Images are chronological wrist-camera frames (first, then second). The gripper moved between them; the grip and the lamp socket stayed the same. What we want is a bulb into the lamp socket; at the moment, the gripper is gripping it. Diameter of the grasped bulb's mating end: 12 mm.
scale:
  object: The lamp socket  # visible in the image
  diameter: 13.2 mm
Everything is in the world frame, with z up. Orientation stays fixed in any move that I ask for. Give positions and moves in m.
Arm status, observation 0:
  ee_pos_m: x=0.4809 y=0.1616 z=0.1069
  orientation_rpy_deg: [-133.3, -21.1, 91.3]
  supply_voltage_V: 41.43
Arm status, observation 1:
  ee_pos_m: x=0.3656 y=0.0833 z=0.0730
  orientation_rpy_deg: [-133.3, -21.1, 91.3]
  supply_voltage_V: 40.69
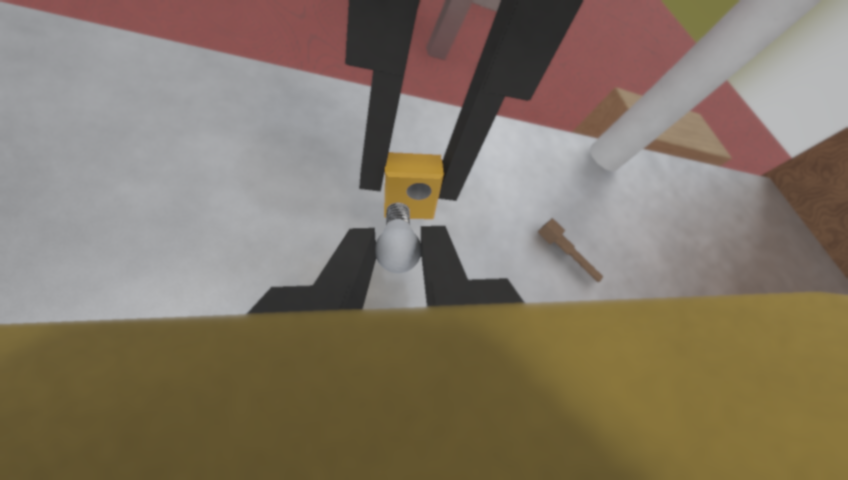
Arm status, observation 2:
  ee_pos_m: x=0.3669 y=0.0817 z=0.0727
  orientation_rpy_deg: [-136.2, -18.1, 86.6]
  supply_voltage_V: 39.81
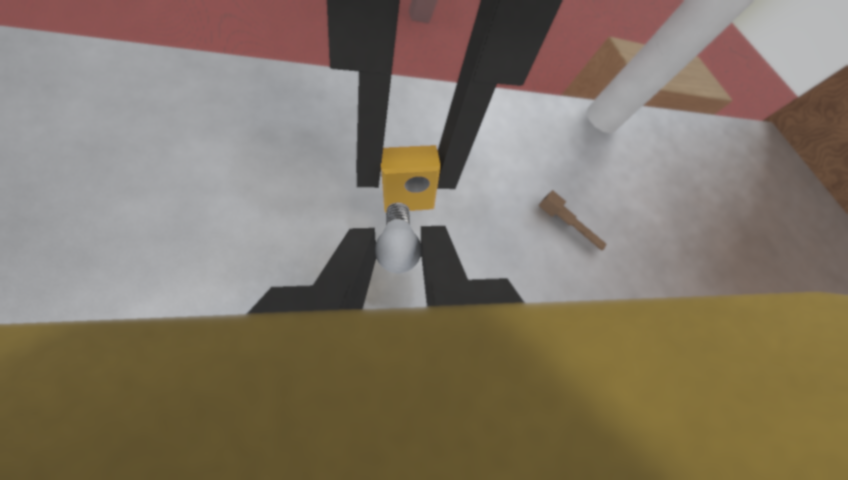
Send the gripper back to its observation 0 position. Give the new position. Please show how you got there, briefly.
Now at x=0.3669 y=0.0817 z=0.0727
Move by x=0.1140 y=0.0799 z=0.0342
x: 0.3669 + 0.1140 = 0.4809
y: 0.0817 + 0.0799 = 0.1616
z: 0.0727 + 0.0342 = 0.1069
So: x=0.4809 y=0.1616 z=0.1069
